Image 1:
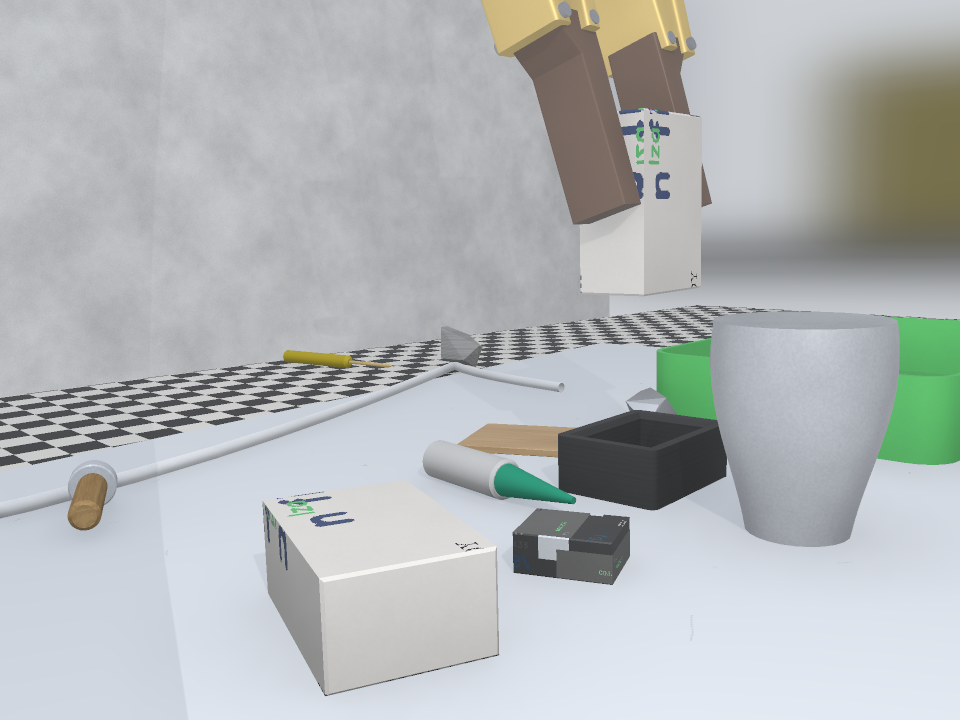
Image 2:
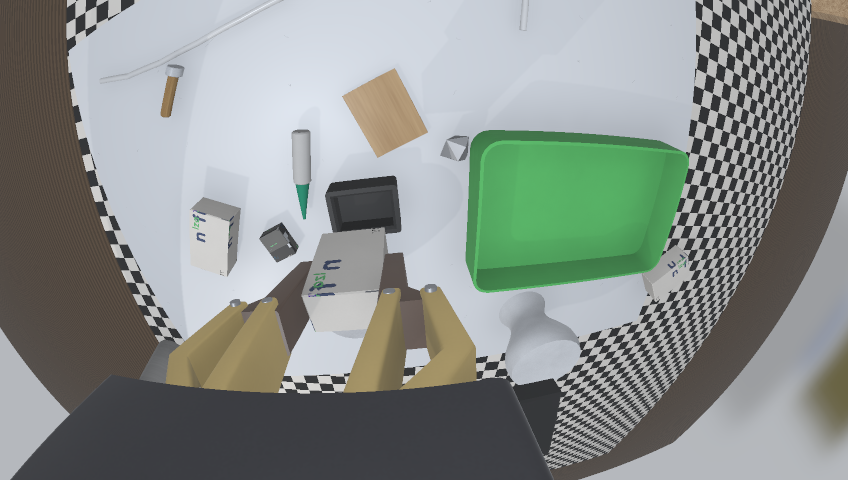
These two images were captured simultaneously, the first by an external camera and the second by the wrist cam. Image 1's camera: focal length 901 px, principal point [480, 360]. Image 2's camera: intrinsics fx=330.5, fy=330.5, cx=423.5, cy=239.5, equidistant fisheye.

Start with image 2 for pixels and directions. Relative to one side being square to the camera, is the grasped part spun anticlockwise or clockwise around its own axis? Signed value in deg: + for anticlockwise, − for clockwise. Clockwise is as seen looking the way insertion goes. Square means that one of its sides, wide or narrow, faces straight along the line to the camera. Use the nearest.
18
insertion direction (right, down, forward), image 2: [-0.09, -0.51, 0.85]
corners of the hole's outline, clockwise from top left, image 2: [332, 198], [389, 192], [393, 226], [339, 232]
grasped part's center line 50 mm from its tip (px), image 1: [641, 140]
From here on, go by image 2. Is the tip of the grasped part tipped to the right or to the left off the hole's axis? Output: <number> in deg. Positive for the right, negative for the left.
0
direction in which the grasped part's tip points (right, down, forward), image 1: [0.03, 0.99, 0.15]
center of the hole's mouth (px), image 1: [644, 428]
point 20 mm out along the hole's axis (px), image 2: [361, 225]
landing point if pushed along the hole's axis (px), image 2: [362, 212]
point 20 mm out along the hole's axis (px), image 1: [644, 371]
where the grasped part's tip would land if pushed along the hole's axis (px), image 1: [641, 428]
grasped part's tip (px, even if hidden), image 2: [356, 247]
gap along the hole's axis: 47.9 mm
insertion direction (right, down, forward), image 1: [0.02, 0.99, 0.15]
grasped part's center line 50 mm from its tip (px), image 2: [347, 302]
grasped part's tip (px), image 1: [641, 291]
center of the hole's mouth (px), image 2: [363, 212]
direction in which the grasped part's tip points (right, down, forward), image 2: [-0.08, -0.51, 0.86]
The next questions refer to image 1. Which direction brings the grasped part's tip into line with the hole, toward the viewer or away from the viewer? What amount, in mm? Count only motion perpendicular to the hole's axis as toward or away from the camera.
away, 1.0 mm
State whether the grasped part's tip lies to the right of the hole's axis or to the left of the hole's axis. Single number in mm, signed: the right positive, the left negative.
-1.0
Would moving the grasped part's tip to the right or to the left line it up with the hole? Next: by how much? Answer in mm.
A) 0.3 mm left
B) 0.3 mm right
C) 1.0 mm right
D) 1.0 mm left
C
